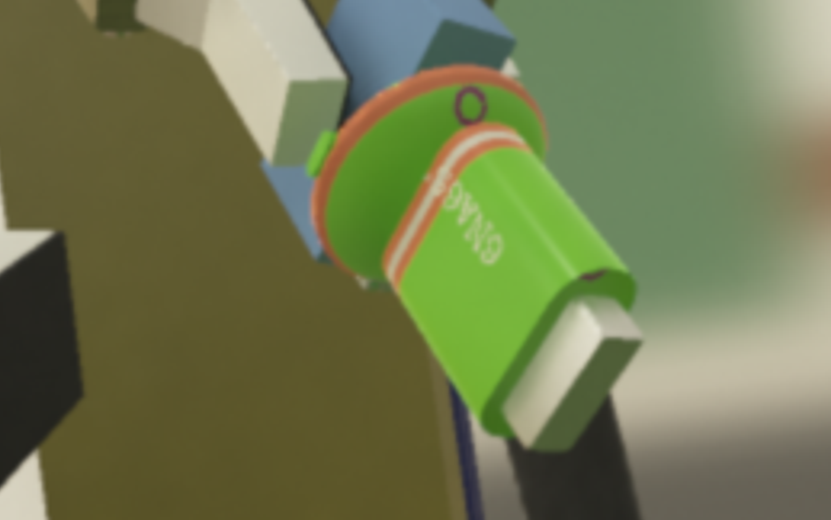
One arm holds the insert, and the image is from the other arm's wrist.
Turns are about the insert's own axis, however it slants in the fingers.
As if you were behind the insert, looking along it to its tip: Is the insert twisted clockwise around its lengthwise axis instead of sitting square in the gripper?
No
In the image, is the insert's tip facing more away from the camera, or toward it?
Toward
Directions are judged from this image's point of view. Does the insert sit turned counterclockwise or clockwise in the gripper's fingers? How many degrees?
Clockwise, 15.5°
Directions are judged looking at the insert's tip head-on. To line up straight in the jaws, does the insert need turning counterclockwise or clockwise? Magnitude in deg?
Counterclockwise, 15.5°
